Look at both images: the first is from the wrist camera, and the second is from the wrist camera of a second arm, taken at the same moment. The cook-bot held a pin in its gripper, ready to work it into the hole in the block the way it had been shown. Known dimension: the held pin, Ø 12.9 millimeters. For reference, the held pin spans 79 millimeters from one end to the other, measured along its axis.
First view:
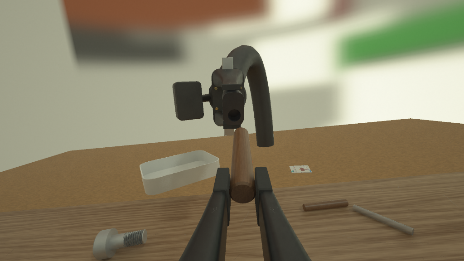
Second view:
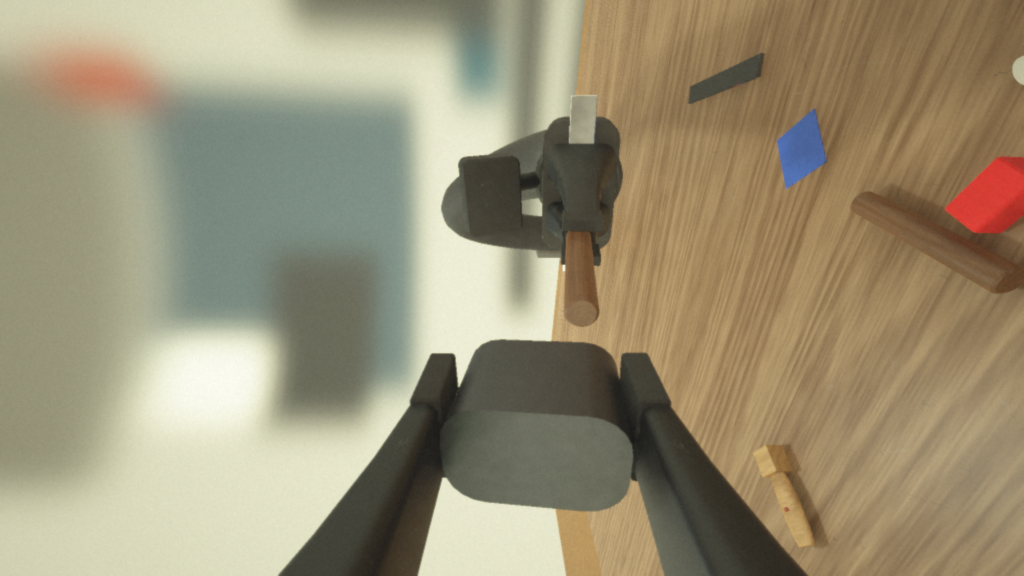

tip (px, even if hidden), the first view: (241, 133)
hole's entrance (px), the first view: (234, 115)
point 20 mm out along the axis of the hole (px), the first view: (235, 120)
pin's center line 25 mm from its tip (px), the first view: (241, 145)
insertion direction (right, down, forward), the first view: [-0.06, -0.34, 0.94]
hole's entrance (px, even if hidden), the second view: (570, 385)
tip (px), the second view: (581, 313)
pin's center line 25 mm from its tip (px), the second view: (580, 282)
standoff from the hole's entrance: 47.5 mm
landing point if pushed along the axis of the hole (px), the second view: (586, 395)
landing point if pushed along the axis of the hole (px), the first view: (236, 118)

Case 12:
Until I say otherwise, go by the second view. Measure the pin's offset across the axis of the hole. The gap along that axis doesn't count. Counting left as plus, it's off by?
-3.8 mm

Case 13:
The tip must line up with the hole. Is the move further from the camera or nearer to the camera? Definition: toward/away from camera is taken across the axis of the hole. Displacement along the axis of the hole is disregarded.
nearer

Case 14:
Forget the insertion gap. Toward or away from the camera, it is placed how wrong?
Too far away from the camera

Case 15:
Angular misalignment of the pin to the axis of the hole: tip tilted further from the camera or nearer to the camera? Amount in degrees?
5° further

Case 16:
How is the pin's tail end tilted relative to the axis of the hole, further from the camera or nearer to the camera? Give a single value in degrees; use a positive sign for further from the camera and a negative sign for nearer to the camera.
-5
